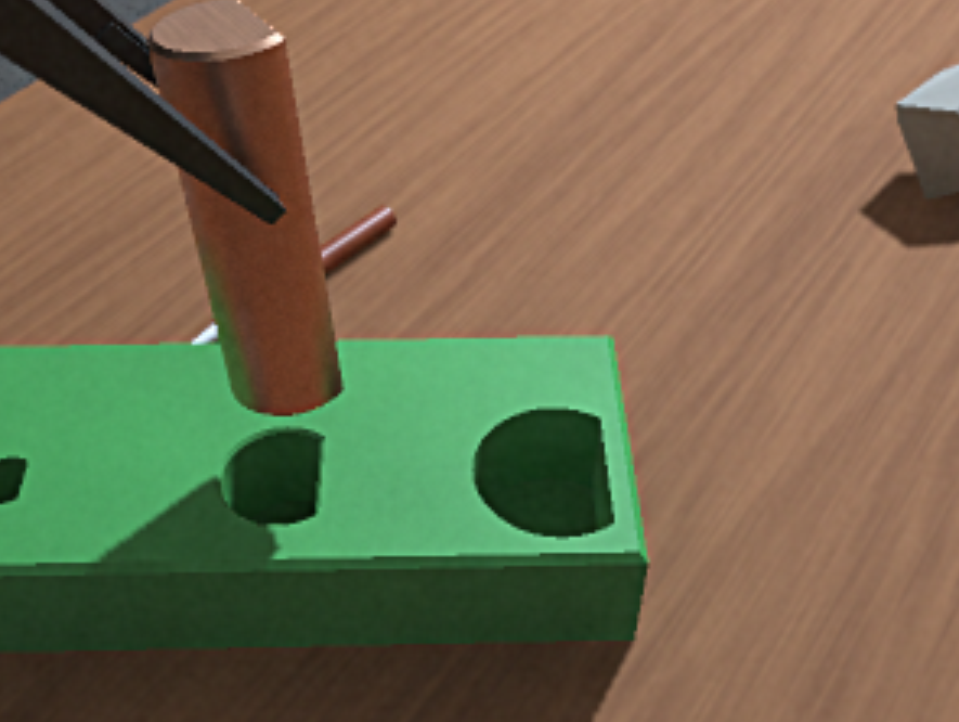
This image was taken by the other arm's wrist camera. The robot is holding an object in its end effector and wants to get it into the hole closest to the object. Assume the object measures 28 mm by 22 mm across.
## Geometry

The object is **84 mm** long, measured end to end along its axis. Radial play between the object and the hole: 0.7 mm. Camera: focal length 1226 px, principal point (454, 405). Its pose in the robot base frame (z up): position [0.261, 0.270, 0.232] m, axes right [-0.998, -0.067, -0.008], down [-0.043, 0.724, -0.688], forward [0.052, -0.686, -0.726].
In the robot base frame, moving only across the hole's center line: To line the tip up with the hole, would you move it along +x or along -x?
+x
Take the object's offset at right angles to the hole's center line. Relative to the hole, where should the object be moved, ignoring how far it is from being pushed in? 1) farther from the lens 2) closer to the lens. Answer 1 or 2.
2
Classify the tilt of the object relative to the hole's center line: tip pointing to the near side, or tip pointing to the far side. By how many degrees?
7.9° to the near side
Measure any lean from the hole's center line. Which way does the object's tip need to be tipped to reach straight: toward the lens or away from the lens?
Away from the lens, by 7.9°.
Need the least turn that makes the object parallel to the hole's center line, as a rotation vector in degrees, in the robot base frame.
[-7, -4, 0]
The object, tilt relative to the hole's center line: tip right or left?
right
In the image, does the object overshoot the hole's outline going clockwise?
No.
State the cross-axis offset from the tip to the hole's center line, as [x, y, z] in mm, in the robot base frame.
[4.0, 7.2, 0.0]
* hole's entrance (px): (281, 474)
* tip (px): (292, 380)
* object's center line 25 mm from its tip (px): (273, 289)
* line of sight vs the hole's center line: 41.0°
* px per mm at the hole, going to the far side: 3.1
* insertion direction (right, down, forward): [0.01, 0.69, 0.73]
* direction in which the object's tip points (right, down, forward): [0.07, 0.77, 0.63]
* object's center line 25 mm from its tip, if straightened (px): (280, 298)
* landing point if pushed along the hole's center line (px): (302, 453)
